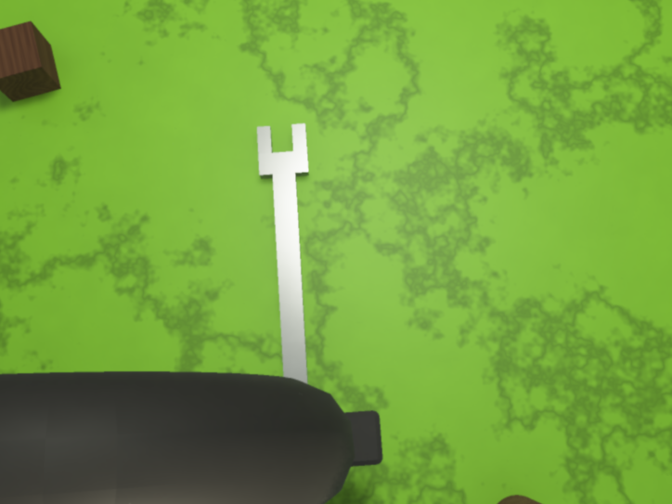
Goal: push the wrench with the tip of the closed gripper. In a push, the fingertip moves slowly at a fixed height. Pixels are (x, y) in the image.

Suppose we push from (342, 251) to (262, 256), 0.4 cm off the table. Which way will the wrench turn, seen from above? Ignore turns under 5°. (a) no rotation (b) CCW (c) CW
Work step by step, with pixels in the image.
In the image, it goes mostly left.
The center of mass is at (288, 242).
The push's line passes below the center of mass.
Pushing left, below the center of mass, turns it clockwise.
Answer: c
